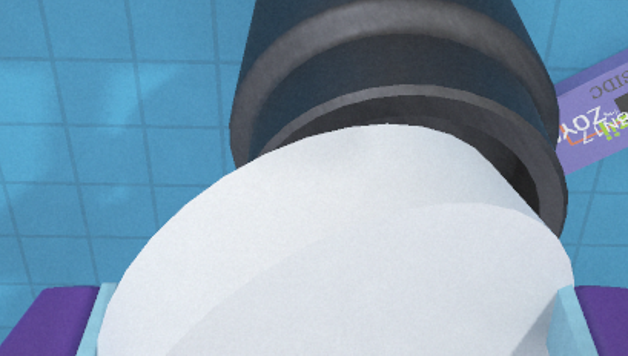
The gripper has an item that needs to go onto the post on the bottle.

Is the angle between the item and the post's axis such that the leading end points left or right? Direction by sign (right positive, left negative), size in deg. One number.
-22

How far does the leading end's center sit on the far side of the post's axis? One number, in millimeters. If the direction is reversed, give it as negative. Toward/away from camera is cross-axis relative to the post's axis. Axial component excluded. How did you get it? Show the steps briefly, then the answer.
Leading end at (325, 303), post at (403, 223)
Gap along the axis ≈ 17.7 mm
Pushed straight on, it lands at (327, 207)
Its miss has a component of 20.0 px closer to the camera
Scale that way ≈ 4.51 px/mm
Offset = 20.0 / 4.51 = 4.4 mm
So: -4.4

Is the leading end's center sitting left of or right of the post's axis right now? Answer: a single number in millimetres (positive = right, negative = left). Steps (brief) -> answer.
Leading end at (325, 303), post at (403, 223)
Gap along the axis ≈ 17.7 mm
Pushed straight on, it lands at (327, 207)
Its miss has a component of 75.7 px left
Scale that way ≈ 6.15 px/mm
Offset = 75.7 / 6.15 = 12.3 mm
So: -12.3
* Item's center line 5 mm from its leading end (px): (339, 334)
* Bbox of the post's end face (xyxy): [245, 95, 563, 327]
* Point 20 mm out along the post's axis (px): (417, 336)
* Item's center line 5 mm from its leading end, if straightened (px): (325, 336)
